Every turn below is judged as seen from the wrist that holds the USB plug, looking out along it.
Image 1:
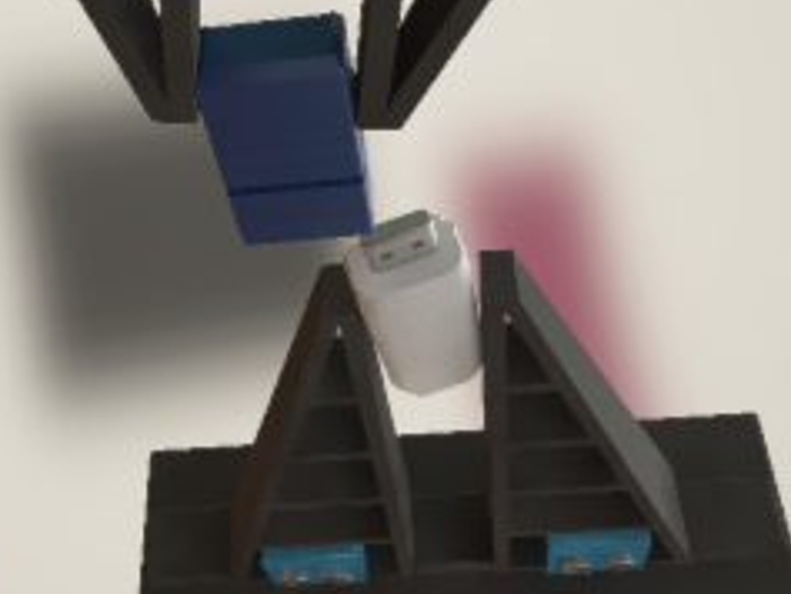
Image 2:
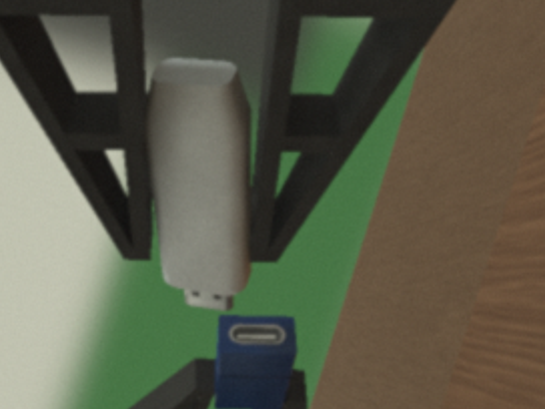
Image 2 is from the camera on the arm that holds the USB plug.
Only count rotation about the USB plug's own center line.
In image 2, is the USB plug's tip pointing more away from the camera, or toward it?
away

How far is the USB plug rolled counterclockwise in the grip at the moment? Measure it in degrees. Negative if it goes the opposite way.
-14
